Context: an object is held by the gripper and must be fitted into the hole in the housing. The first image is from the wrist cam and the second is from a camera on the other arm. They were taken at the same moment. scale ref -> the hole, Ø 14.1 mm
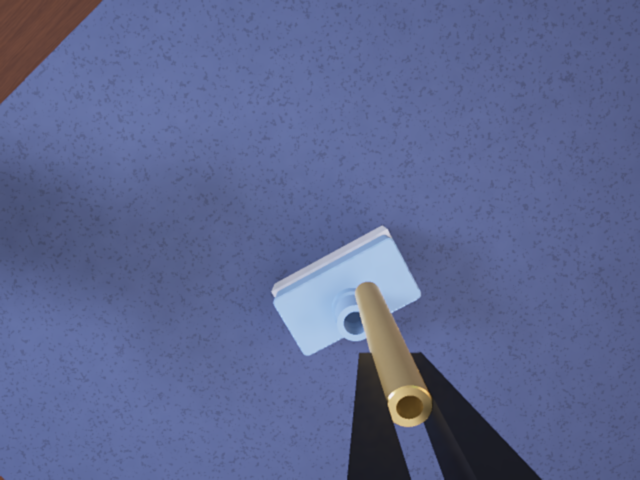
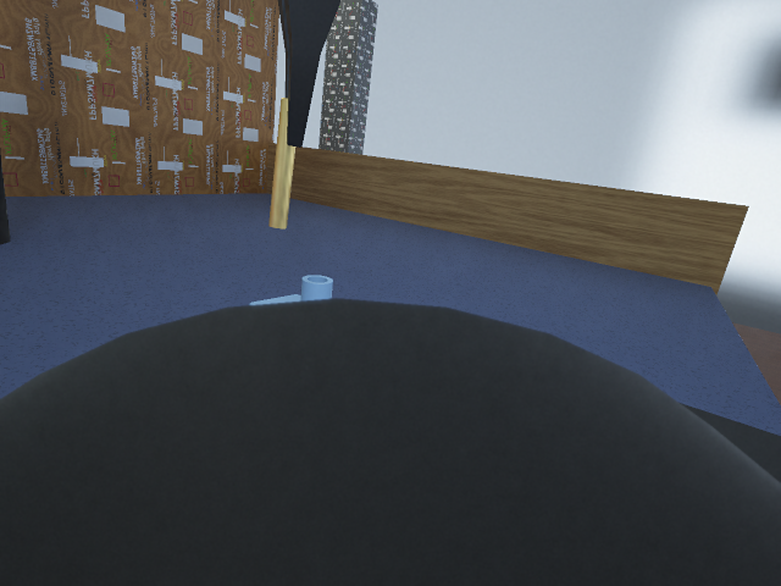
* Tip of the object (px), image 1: [367, 293]
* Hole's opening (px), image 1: [355, 323]
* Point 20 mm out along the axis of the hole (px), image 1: [359, 338]
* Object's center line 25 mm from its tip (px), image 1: [376, 316]
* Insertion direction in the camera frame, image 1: [-0.01, -0.16, 0.99]
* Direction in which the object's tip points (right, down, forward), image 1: [0.00, -0.21, 0.98]
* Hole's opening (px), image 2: [317, 279]
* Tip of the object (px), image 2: [277, 226]
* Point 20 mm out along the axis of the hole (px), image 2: [319, 251]
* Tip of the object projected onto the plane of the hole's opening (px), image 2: [275, 277]
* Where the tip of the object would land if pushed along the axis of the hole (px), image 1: [359, 273]

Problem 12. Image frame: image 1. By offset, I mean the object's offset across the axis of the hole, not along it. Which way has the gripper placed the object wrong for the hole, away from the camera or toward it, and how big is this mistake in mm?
Toward the camera, 27 mm.

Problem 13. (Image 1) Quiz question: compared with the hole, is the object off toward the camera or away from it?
Toward it

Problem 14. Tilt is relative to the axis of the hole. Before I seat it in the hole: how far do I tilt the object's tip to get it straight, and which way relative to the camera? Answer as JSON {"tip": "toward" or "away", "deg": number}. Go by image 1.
{"tip": "away", "deg": 3}

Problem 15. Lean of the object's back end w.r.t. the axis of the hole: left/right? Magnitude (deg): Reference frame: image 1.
1° left

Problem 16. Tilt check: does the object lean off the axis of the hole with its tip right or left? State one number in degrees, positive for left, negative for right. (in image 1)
-1

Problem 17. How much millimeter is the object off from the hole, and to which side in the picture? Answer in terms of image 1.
10 mm to the right

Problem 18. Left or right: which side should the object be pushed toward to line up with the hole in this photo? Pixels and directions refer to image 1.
left
